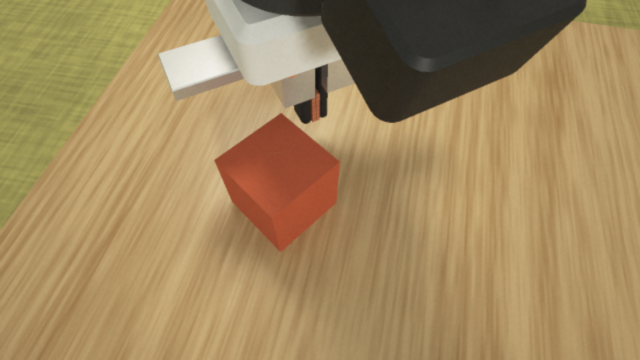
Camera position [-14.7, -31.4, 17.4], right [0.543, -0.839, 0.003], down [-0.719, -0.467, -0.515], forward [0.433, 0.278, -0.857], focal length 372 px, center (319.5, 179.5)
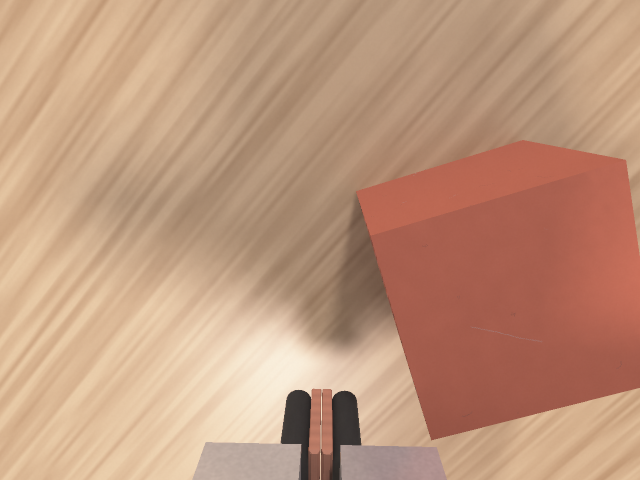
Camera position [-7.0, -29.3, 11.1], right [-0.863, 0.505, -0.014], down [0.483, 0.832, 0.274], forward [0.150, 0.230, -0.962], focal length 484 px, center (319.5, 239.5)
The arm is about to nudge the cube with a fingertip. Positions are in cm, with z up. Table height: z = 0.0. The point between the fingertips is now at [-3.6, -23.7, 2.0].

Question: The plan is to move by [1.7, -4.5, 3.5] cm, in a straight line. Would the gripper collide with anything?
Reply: No.

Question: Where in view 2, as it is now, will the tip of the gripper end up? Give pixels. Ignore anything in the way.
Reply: [34, 386]

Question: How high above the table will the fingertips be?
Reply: 5.5 cm
